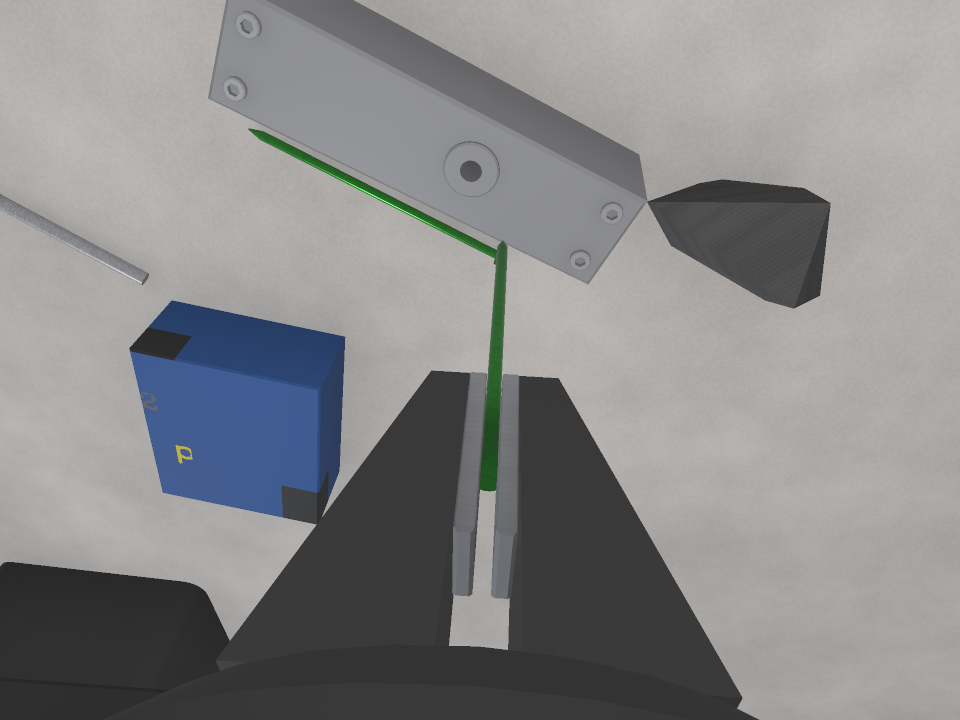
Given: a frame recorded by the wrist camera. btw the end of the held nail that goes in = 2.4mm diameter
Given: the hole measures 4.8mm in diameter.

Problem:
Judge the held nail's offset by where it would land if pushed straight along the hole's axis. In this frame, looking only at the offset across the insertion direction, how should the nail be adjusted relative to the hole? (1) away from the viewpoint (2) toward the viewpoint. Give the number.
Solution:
2

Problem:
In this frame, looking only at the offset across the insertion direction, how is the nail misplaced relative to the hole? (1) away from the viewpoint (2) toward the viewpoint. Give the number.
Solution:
1

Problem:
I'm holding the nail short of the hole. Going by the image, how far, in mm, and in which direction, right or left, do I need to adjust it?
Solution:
10.7 mm, left

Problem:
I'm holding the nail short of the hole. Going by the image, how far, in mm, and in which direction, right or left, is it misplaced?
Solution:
10.7 mm, right

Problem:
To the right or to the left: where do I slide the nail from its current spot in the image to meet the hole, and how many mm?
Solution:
To the left, 10.7 mm

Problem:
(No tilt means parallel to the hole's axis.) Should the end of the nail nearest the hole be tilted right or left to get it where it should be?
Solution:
right

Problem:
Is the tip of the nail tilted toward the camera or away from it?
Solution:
away
